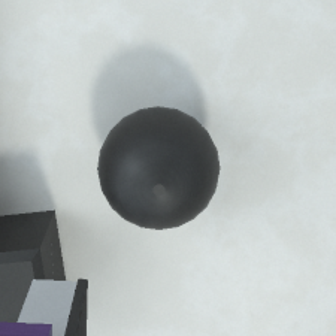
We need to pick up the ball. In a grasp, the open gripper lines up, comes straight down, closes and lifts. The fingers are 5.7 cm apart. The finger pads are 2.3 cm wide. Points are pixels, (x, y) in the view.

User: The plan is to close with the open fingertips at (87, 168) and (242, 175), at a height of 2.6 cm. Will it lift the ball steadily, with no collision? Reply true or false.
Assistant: true
